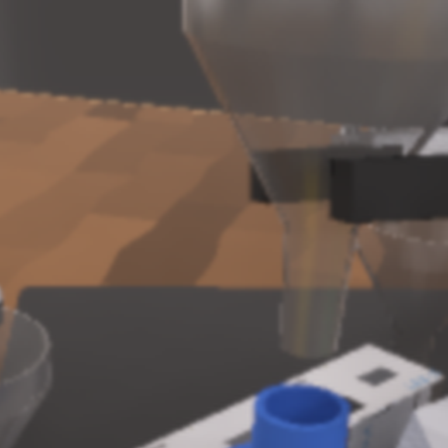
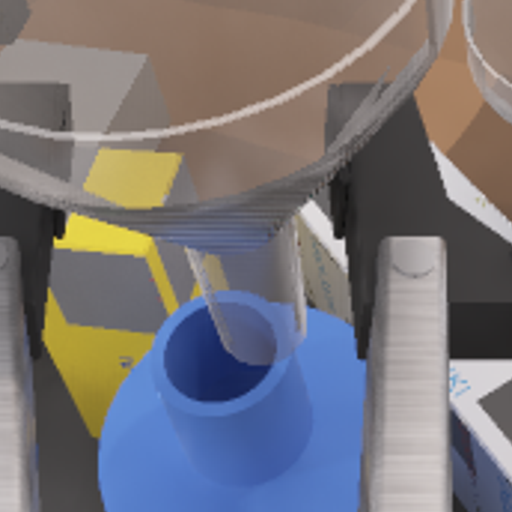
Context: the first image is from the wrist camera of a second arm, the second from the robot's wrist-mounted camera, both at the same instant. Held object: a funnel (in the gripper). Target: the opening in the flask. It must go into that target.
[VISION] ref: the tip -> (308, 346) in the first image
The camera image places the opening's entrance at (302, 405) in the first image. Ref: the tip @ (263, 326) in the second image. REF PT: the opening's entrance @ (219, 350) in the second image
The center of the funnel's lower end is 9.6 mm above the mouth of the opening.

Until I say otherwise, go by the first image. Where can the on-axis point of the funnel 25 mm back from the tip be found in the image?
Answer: (320, 230)
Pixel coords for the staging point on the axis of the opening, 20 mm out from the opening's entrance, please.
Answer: (311, 318)
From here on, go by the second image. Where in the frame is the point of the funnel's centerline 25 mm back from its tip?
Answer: (233, 209)
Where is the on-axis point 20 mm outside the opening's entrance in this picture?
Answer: (188, 264)
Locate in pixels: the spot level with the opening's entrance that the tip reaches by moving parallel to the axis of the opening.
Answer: (276, 366)
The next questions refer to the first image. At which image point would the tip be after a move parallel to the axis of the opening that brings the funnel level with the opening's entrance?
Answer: (304, 386)
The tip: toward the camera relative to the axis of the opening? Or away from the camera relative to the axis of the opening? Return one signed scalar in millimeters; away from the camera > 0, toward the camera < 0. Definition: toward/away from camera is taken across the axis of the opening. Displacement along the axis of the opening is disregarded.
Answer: 8.9
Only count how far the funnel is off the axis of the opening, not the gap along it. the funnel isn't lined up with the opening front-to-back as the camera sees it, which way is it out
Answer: back, away from the camera
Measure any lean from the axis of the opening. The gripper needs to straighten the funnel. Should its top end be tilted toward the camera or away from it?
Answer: toward
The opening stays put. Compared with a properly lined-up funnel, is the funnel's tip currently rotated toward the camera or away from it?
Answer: The tip is rotated 3° toward the camera.
